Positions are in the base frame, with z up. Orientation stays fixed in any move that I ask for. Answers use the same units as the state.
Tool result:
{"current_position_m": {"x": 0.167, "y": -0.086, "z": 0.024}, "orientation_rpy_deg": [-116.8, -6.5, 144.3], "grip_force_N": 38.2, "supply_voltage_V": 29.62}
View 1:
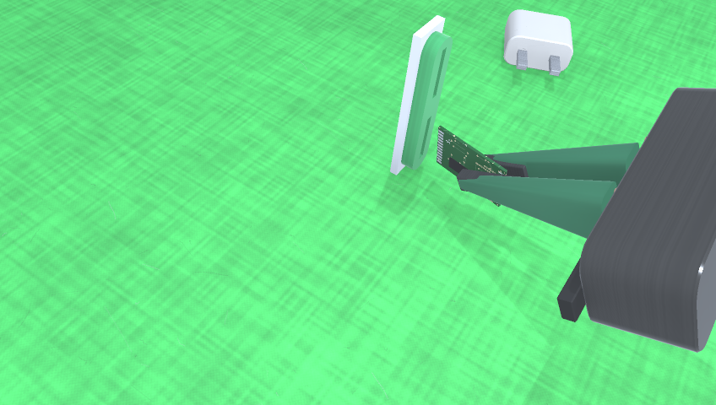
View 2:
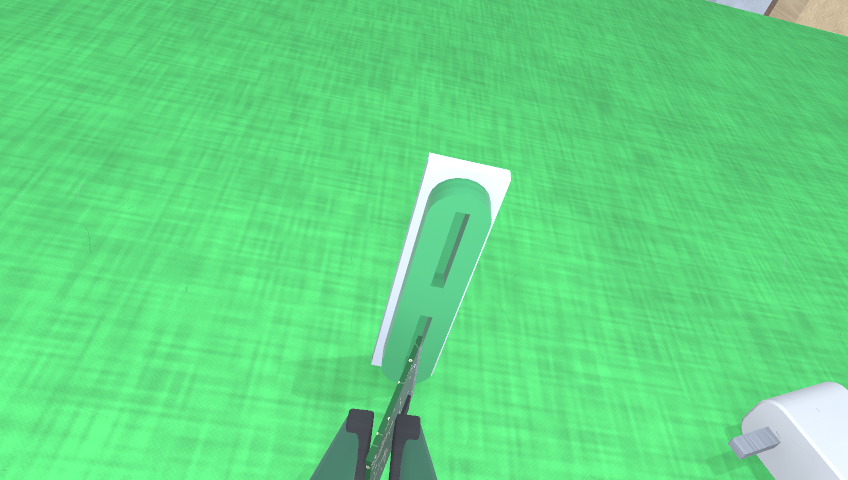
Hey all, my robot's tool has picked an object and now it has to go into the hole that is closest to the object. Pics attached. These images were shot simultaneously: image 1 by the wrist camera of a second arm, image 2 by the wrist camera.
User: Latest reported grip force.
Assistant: 38.2 N

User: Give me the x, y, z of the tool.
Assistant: {"x": 0.167, "y": -0.086, "z": 0.024}
